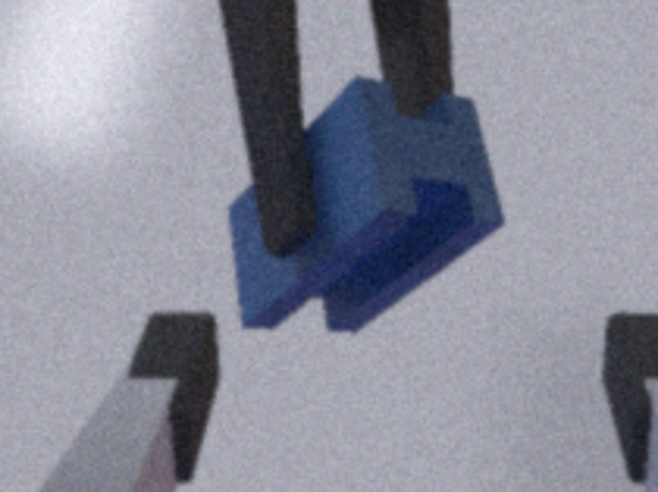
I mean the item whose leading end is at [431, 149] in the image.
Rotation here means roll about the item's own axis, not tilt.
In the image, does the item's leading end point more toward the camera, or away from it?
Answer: Toward

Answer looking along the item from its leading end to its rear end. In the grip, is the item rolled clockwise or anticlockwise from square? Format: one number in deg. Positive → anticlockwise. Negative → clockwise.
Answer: +4
